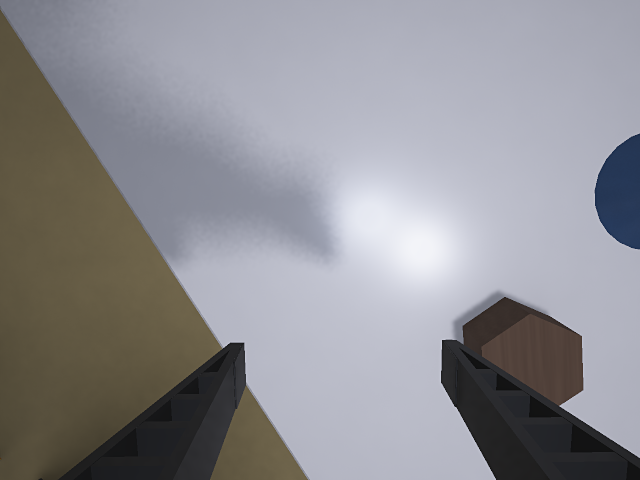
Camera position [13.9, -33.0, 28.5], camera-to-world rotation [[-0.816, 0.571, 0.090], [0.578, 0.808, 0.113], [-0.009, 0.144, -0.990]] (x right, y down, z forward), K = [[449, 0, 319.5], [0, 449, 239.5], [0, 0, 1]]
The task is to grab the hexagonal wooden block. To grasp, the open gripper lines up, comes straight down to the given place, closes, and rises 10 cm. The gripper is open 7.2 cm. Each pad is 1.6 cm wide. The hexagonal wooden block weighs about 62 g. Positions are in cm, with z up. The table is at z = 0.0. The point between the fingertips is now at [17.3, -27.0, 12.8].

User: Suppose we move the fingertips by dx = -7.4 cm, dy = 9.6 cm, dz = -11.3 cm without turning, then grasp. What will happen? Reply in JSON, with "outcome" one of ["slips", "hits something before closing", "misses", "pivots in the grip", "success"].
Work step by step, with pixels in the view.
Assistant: Open fingertips: [462, 342] and [577, 340]
Their height above the table: 1.5 cm
Way in: clear.
The fingers overlap it by 2.1 cm from their tips.
Width at the pads: 5.8 cm
Once gripped, the pads press on it head-on.
Weight: about 62 g
Center of mass: [519, 356], 0.9 cm horizontally from the middle of where it's gripped
The pads can hold that.
Answer: {"outcome": "success"}
